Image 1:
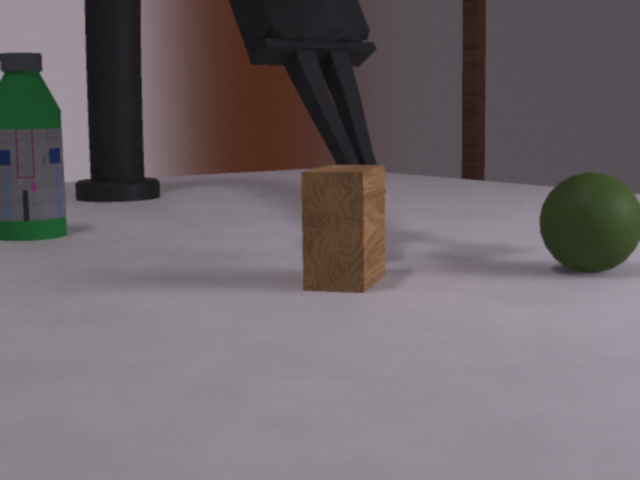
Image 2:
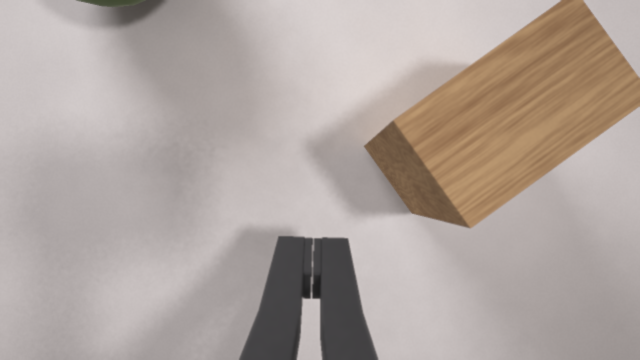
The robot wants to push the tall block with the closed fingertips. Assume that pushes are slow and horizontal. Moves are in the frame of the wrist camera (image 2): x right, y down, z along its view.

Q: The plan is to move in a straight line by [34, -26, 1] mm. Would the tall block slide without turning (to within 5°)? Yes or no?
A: Yes

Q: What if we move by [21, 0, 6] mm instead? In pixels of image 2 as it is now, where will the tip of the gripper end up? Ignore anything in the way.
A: [380, 246]

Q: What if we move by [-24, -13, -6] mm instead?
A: [227, 205]

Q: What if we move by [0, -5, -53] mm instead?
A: [307, 271]

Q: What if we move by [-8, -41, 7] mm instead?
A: [288, 114]

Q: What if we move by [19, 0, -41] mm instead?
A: [405, 284]

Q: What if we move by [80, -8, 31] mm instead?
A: [530, 212]
